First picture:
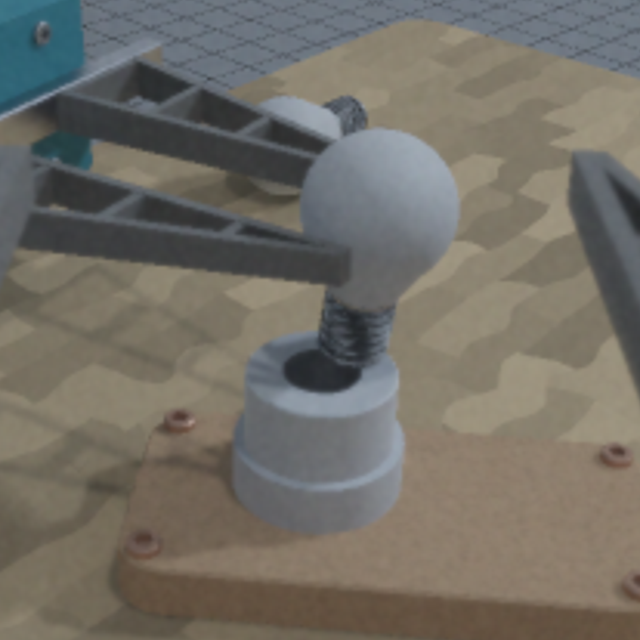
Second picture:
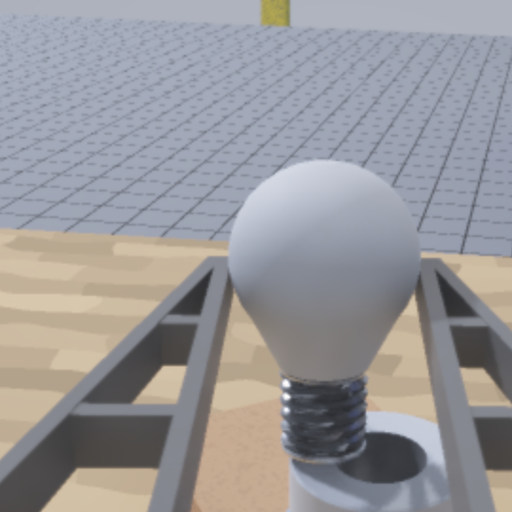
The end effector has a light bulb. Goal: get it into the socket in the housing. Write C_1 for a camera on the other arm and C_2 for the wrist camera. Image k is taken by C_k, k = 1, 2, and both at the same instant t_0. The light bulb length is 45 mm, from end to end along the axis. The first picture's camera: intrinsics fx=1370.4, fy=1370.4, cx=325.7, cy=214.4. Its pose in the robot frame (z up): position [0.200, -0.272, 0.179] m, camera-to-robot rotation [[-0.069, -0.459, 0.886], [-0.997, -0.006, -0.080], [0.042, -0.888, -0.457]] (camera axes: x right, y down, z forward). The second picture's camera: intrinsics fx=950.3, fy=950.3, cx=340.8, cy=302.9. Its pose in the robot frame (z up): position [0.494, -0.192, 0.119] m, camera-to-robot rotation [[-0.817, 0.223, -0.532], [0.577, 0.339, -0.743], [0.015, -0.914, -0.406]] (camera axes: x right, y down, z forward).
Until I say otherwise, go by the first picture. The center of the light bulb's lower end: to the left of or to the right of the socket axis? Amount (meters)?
right, 0.0053 m
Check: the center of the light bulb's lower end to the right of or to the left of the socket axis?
right
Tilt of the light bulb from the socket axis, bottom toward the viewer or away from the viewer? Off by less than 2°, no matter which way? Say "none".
away
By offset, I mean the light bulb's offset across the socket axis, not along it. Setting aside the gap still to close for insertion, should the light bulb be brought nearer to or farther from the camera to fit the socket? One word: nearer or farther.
nearer
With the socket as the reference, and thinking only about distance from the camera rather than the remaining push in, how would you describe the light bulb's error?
Further from the camera than the target
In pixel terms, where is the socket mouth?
[322, 370]
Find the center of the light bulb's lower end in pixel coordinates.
[351, 347]
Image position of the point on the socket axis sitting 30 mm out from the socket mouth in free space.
[328, 229]
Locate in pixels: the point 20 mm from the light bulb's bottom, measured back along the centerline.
[368, 260]
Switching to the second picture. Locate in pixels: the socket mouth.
[380, 456]
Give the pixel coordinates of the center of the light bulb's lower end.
[323, 447]
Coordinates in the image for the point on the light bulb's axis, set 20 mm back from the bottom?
[324, 327]
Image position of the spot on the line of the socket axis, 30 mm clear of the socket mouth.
[386, 281]
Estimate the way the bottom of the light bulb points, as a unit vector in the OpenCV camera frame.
[-0.01, 0.96, 0.29]
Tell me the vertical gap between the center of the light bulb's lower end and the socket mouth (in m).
0.0009 m
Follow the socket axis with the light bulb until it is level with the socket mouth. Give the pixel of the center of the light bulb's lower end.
[323, 452]
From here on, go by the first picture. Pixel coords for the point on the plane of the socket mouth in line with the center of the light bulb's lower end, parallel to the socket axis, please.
[351, 351]
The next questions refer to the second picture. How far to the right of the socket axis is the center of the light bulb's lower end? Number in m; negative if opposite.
-0.0090
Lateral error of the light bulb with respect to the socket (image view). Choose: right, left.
Left
